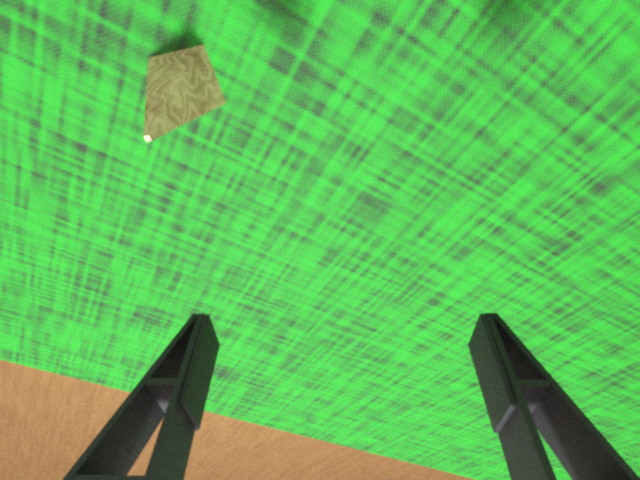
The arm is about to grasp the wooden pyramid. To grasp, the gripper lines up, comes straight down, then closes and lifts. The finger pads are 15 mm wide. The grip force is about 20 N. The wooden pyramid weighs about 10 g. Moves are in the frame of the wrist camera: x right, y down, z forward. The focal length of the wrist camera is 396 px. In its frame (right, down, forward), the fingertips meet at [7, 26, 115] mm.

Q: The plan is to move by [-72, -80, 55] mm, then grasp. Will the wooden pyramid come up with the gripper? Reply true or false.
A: true
